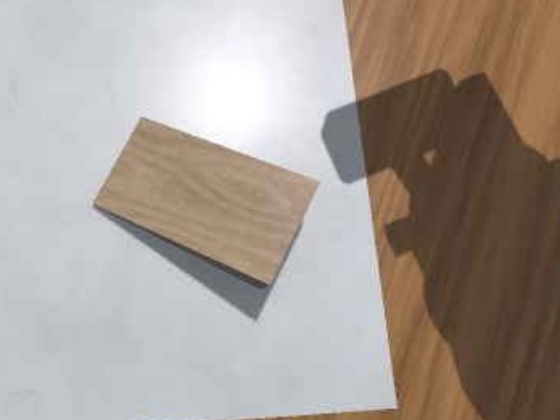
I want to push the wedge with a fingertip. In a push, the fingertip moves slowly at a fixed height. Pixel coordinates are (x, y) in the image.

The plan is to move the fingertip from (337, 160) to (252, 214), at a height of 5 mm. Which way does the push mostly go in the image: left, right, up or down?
left

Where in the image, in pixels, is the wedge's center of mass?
(223, 208)

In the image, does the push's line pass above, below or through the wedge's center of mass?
Below it

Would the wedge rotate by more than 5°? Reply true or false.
true
